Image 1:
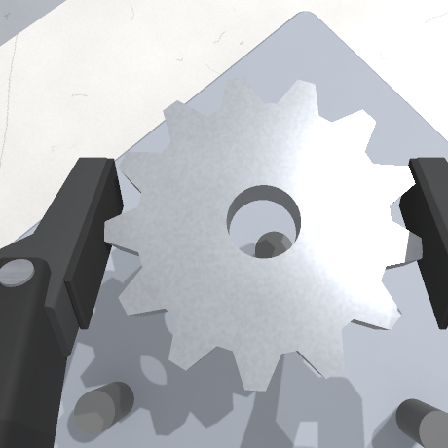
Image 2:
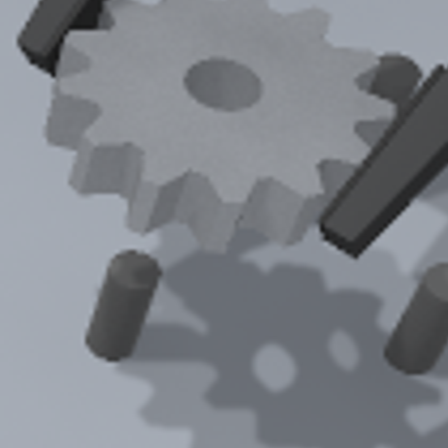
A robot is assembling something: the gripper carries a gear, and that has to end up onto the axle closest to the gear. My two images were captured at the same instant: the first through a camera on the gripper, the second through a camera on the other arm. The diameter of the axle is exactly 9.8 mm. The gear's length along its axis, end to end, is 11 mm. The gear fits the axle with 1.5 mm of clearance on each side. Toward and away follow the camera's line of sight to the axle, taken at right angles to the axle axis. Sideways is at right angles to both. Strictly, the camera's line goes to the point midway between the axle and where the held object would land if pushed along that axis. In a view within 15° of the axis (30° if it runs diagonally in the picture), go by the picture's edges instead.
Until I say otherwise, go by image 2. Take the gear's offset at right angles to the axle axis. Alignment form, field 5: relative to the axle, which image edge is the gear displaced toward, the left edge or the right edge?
Right edge
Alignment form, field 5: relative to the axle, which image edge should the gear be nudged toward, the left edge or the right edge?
Left edge
